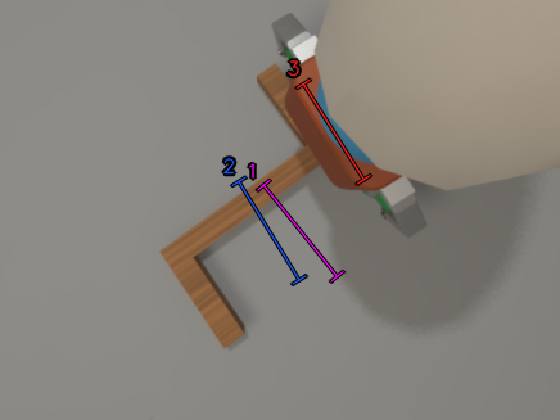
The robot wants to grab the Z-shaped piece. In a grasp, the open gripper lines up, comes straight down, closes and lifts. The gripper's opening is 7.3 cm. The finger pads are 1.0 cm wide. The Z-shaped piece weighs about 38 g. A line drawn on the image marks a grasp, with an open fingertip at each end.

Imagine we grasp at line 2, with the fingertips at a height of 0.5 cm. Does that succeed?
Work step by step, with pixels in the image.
Open fingertips: (238, 181) and (299, 280)
Way in: clear.
The fingers overlap it by 1.4 cm from their tips.
Width at the pads: 1.4 cm
Once gripped, the pads press on it head-on.
Weight: about 38 g
Center of mass: (251, 199), 0.1 cm horizontally from the middle of where it's gripped
The pads can hold that.
Answer: Yes
